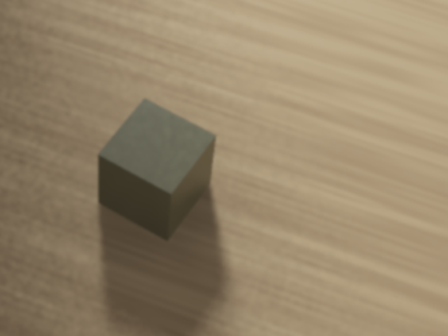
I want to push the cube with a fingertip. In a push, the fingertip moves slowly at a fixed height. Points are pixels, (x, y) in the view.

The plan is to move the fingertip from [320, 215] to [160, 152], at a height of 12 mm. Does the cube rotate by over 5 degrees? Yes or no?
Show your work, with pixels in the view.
In the view, it goes mostly left.
The center of mass is at [155, 169]. Projected to the push's height, it's at [156, 164].
The push's line passes above the center of mass.
Pushing left, above the center of mass, turns it counterclockwise.
Answer: Yes
